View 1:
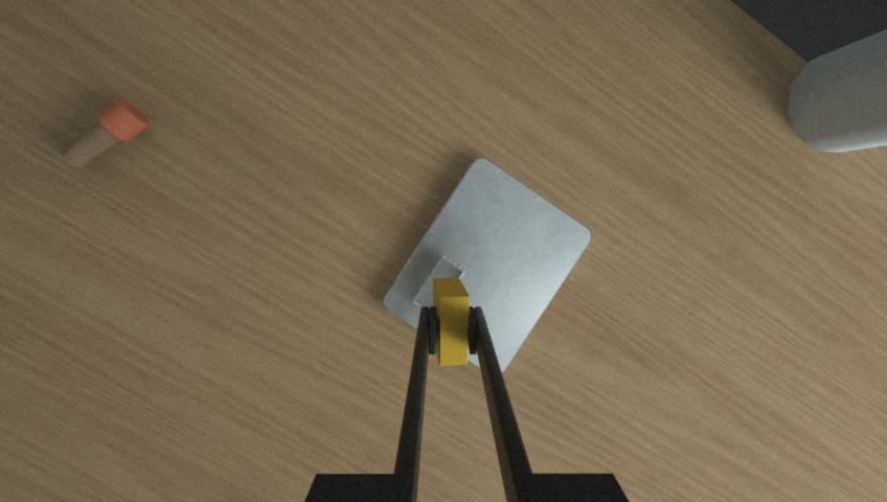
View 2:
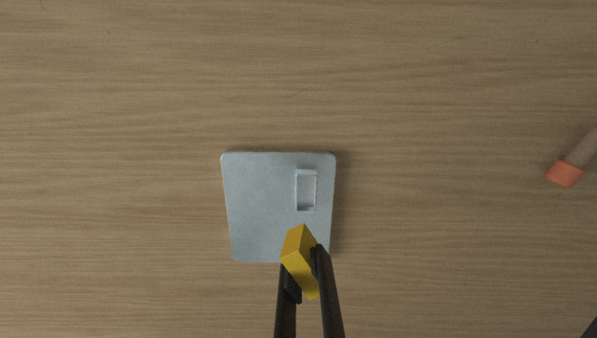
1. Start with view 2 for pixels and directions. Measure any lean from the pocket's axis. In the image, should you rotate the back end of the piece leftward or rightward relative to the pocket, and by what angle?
Rightward, 7°

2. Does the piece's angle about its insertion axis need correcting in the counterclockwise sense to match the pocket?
No.

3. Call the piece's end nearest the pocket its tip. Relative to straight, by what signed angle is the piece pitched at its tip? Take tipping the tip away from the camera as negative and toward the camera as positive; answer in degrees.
-6°
